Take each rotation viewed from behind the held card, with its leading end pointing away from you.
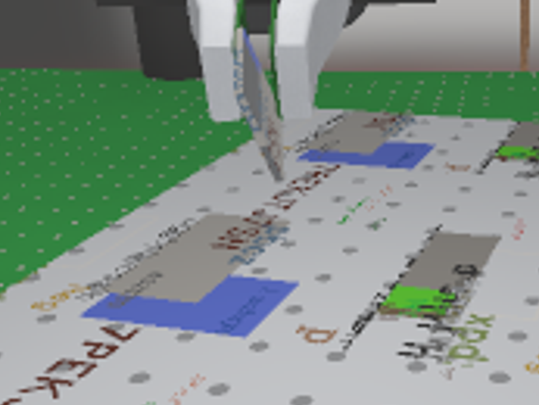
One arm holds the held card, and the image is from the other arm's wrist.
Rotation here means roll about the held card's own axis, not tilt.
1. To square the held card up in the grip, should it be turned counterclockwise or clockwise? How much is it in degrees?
Counterclockwise, 16°
